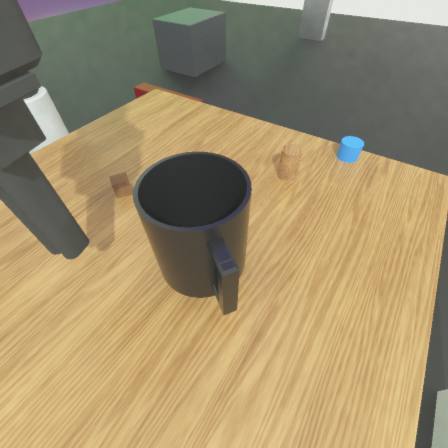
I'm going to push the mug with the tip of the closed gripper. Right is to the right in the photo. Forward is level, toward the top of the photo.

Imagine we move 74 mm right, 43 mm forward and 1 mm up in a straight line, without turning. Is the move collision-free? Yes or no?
No
